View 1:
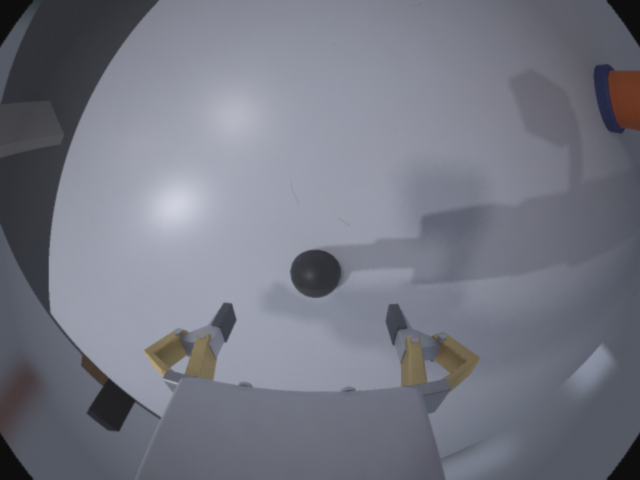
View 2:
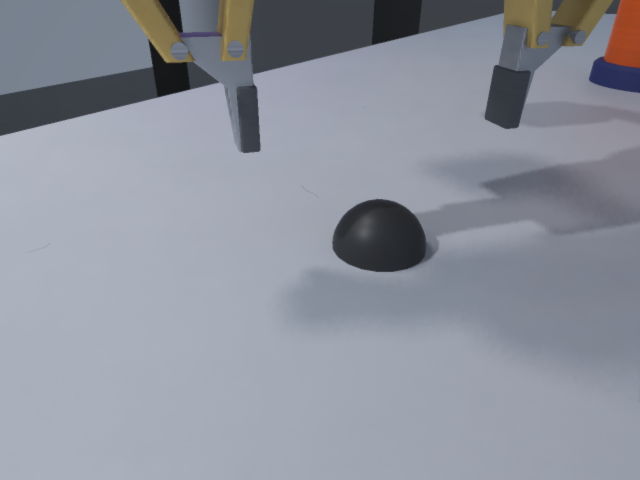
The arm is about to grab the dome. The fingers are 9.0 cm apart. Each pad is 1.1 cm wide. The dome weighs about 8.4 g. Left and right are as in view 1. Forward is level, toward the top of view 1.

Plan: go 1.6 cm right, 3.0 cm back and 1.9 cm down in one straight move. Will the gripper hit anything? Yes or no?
No
